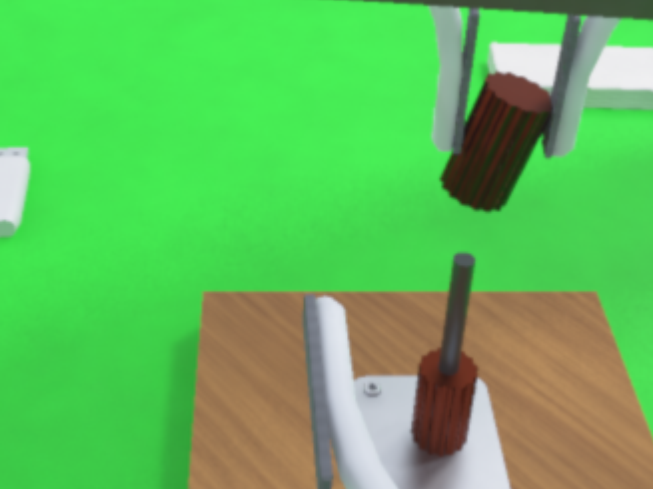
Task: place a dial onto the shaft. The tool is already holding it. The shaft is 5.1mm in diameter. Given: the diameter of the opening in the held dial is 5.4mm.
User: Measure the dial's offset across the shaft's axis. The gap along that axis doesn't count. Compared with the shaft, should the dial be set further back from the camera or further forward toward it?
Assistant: Further back

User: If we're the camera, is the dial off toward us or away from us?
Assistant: toward us

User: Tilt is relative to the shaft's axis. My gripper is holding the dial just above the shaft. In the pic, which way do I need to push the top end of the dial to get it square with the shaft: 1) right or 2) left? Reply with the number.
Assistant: 2

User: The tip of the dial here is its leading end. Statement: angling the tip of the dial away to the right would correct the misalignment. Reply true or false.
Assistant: true
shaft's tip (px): (464, 259)
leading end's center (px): (472, 190)
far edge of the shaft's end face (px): (465, 252)
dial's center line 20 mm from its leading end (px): (512, 108)
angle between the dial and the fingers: 16°
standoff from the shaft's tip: 0.025 m
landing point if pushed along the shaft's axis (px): (459, 283)
